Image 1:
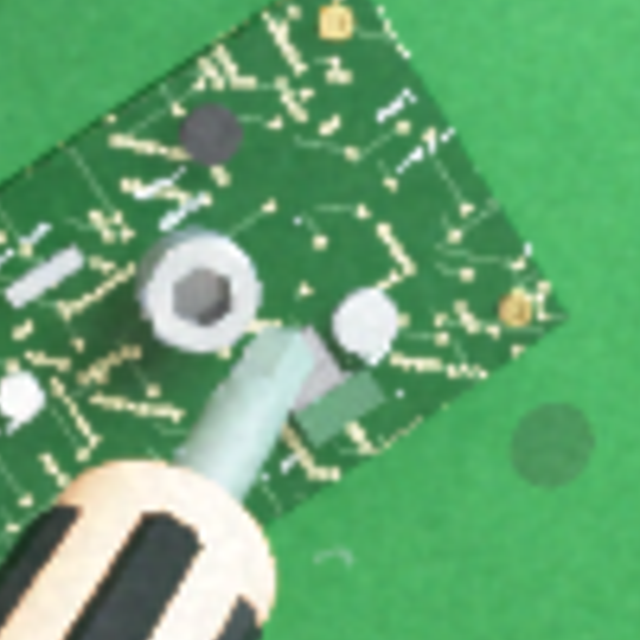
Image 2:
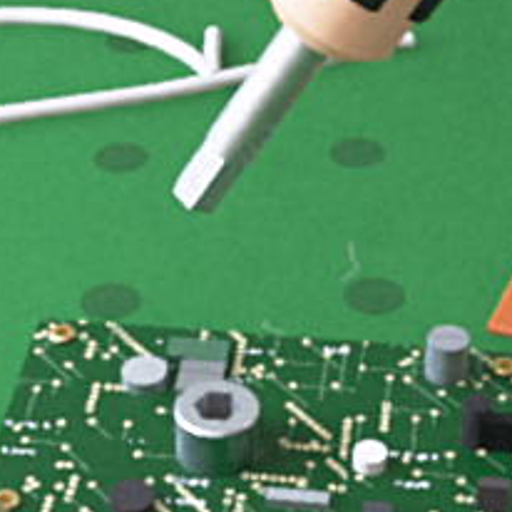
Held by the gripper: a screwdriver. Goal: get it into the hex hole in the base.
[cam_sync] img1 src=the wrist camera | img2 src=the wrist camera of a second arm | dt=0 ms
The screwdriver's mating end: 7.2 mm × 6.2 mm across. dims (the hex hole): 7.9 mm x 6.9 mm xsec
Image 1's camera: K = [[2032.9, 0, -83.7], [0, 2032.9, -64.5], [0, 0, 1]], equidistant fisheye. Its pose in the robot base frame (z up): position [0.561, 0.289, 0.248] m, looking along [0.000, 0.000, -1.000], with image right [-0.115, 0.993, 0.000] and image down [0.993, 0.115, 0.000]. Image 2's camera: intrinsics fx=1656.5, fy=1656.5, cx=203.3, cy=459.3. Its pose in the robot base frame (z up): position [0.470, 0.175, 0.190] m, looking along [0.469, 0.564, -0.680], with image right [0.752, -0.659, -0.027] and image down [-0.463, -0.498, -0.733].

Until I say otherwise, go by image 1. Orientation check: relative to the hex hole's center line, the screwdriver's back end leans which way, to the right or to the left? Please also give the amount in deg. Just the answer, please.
Left, 25°

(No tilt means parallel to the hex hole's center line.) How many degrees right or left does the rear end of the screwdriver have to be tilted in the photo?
25° right.

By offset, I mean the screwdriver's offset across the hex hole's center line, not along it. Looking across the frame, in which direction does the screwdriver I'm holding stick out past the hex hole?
To the right.

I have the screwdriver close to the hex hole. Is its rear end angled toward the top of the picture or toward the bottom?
Bottom

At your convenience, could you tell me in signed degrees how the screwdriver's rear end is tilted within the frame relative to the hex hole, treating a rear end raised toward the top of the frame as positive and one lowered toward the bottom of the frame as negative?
-18°
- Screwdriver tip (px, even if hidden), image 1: (280, 353)
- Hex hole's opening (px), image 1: (202, 297)
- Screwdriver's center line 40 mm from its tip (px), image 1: (141, 591)
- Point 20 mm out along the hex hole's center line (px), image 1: (228, 330)
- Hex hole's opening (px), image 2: (216, 405)
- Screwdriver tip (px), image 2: (193, 198)
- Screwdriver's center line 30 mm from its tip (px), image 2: (306, 40)
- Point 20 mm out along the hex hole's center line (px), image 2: (213, 305)
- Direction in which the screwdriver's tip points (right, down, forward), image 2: [-0.50, 0.60, 0.63]
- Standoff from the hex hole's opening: 39.0 mm
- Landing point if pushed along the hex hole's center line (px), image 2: (201, 404)
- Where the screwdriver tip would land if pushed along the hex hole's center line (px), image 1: (221, 285)
